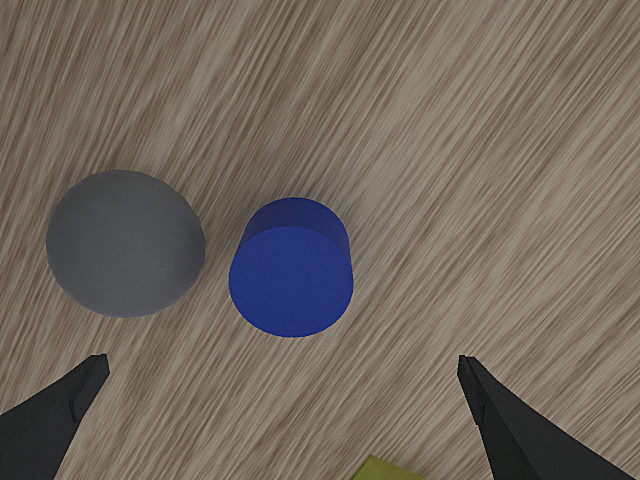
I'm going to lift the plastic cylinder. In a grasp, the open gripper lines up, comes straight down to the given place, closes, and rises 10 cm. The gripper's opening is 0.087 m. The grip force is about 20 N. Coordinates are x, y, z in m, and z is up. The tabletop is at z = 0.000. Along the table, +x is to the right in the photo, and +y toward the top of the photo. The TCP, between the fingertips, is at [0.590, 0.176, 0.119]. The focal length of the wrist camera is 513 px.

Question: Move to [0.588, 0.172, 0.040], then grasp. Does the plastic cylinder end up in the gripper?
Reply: No.
